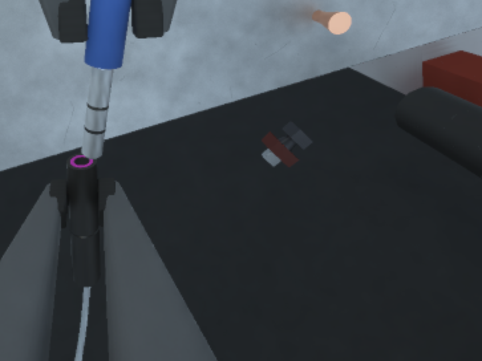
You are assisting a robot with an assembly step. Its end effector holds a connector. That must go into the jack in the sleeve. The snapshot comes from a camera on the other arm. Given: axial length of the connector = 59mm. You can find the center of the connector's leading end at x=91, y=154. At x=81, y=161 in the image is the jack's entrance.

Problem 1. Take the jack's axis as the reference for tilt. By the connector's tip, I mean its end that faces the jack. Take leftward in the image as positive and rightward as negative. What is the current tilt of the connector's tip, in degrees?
8°

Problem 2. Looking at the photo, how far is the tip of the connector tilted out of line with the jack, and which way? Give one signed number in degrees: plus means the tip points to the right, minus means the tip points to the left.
-8°

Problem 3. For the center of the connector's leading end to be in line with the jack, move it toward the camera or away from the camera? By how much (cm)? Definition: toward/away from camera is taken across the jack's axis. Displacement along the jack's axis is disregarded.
Away, 3.41 cm

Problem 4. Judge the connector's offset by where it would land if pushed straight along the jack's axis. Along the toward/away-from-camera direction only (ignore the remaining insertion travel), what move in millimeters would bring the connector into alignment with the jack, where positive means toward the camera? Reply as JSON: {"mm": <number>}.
{"mm": -34.1}

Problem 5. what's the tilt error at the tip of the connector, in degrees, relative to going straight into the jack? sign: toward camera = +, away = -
-4°

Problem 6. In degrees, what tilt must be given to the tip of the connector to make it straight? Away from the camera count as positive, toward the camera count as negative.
-4°
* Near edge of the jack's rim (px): x=81, y=165
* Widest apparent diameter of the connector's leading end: 15 px
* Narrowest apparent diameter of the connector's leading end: 8 px
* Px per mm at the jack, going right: 2.4
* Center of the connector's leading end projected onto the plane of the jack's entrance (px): x=93, y=218
